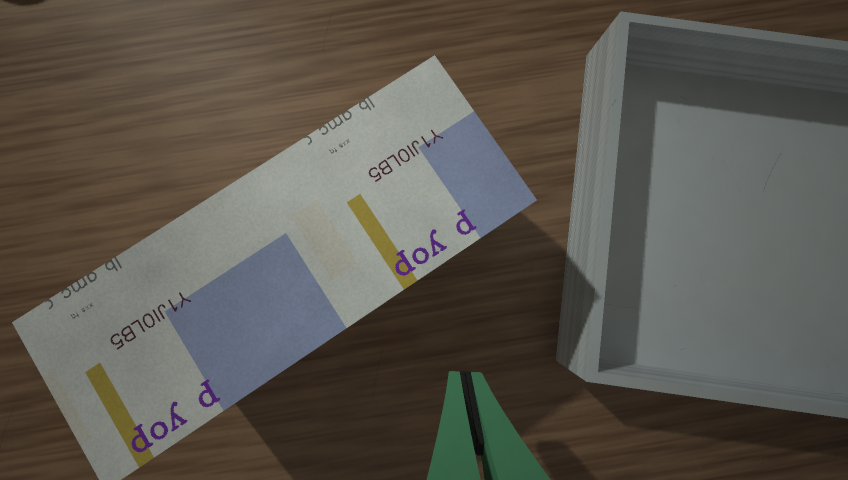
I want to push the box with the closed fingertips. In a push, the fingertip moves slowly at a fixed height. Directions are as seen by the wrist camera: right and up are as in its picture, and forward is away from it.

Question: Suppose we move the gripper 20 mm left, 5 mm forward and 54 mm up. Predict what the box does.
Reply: It slides, and turns counterclockwise by about 15° (seen from above).
